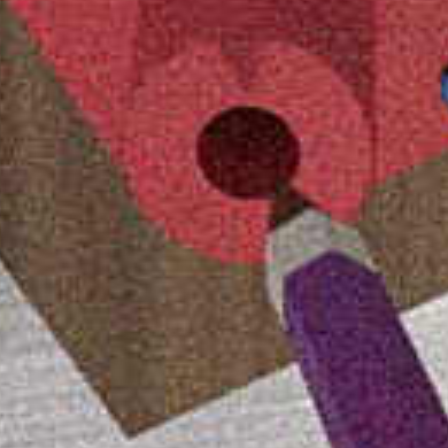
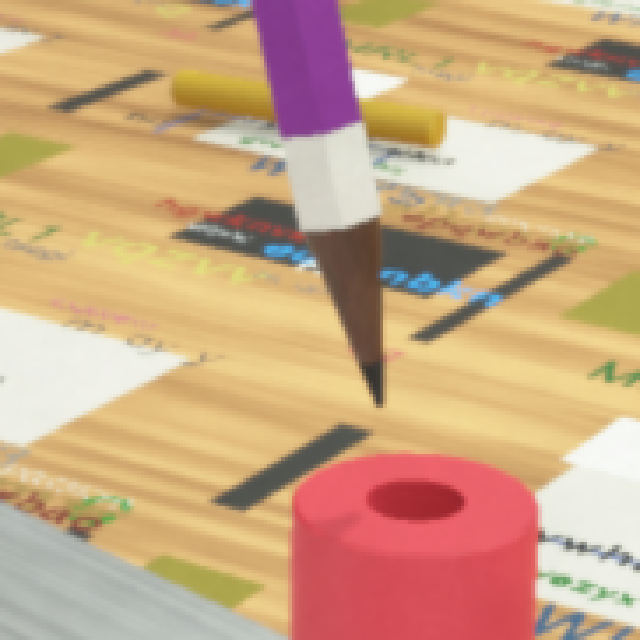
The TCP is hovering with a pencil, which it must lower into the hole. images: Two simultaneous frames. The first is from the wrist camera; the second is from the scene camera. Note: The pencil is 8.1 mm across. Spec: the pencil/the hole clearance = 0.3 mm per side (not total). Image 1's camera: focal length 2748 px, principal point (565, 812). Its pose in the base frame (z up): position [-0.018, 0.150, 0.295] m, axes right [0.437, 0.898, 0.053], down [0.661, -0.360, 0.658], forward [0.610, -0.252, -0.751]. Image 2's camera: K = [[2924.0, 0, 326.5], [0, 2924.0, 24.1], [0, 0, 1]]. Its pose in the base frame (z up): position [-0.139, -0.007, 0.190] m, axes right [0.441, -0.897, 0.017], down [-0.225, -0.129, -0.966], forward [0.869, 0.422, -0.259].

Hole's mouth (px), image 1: (248, 153)
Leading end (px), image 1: (277, 180)
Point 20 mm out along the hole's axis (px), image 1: (240, 275)
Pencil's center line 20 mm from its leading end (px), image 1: (318, 273)
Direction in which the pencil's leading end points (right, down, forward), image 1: [-0.24, -0.53, 0.81]
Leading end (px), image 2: (380, 406)
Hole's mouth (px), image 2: (415, 500)
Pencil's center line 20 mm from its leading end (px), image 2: (333, 185)
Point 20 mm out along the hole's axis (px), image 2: (421, 282)
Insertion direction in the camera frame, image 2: [-0.02, 0.97, 0.26]
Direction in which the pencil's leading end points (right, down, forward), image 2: [0.20, 0.96, 0.19]
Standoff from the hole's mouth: 8.3 mm
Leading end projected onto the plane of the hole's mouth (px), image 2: (378, 494)
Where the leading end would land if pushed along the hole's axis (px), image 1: (280, 132)
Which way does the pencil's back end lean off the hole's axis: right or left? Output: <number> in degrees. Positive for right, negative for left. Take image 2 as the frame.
-13
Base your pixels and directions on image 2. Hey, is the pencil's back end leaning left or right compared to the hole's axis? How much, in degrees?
13° left
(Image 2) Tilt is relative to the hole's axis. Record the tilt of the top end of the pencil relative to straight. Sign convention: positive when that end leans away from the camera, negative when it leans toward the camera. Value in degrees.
4°
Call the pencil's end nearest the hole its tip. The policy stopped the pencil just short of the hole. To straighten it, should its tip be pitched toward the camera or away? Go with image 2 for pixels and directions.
Its tip should be pitched away from the camera.
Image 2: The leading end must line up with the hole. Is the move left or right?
Right
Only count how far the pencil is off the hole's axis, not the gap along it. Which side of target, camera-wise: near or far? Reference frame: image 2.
Far.
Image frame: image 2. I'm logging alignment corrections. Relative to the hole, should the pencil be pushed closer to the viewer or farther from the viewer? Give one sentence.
It should be pushed closer to the viewer.
